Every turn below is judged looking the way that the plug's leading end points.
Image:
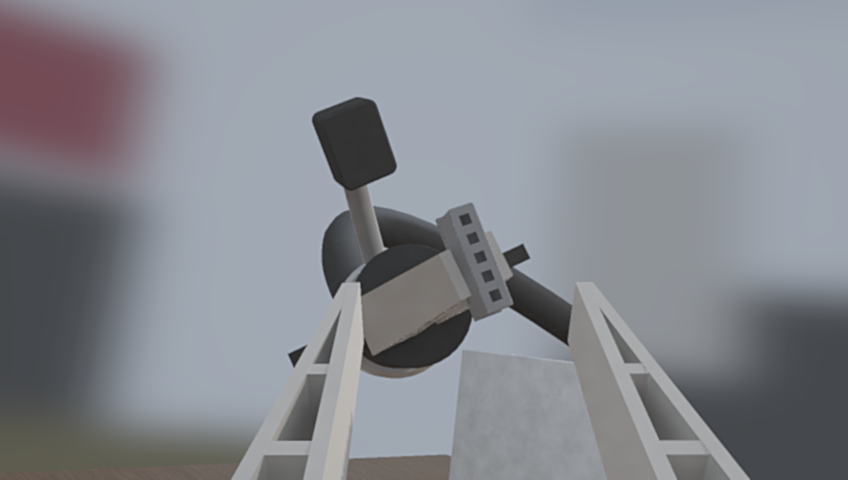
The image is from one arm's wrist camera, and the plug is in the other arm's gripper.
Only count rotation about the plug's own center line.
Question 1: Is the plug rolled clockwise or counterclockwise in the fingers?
counterclockwise

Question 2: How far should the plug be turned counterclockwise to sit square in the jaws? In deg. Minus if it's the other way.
-4.8
